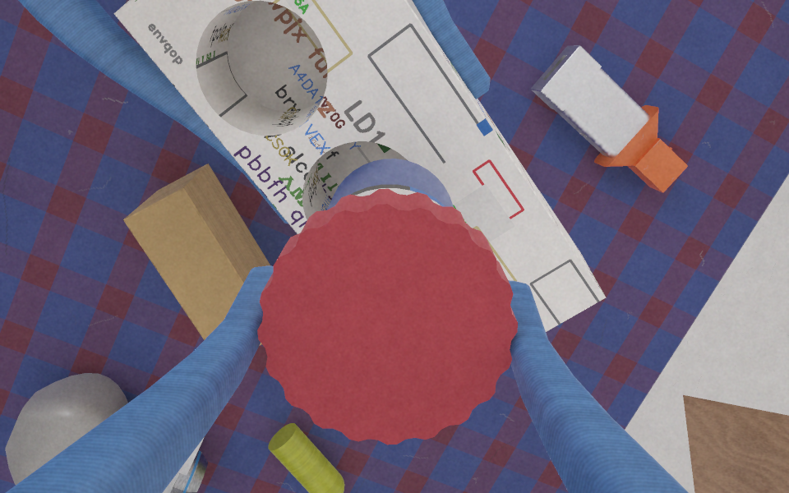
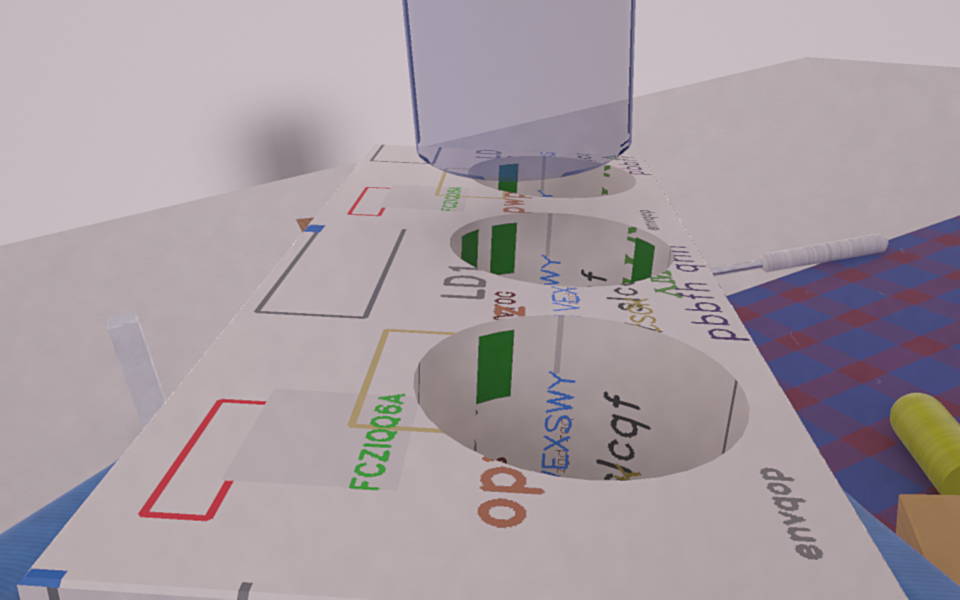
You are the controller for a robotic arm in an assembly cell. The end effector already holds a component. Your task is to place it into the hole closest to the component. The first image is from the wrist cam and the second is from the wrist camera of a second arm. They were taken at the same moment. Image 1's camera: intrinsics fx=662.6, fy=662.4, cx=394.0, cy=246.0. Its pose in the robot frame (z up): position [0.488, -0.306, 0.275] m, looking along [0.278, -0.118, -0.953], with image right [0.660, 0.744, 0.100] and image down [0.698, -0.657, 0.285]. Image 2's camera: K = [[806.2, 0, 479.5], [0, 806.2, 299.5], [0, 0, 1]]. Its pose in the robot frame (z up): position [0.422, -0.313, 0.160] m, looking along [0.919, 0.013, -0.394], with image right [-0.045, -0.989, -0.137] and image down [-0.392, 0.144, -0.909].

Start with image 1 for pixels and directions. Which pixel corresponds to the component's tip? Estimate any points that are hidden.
(391, 220)
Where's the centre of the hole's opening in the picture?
(363, 201)
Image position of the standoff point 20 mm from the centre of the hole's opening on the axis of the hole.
(356, 233)
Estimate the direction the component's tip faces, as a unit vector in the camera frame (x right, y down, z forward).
[0.01, -0.28, 0.96]
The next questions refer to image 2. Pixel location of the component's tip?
(523, 149)
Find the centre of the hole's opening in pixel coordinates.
(560, 245)
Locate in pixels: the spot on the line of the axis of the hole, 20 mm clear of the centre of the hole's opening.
(573, 85)
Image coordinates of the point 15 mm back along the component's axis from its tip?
(519, 27)
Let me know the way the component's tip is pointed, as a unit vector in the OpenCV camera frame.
[0.06, 0.89, 0.46]
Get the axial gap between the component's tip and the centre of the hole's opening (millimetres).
11.2 mm
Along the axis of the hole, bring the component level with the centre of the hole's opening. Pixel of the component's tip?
(518, 232)
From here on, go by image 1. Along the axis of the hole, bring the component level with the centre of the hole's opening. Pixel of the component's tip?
(393, 203)
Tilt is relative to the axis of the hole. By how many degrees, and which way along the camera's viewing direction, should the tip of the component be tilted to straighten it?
7.0° toward the camera
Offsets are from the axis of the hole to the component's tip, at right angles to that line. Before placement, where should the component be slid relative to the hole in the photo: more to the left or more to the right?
It should be slid more to the left.
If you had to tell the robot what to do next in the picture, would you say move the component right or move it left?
I'd say move it left.
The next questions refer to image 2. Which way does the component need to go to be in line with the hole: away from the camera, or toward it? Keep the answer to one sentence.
It needs to go toward the camera.
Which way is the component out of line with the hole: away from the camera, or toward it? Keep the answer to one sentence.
It is out of line away from the camera.
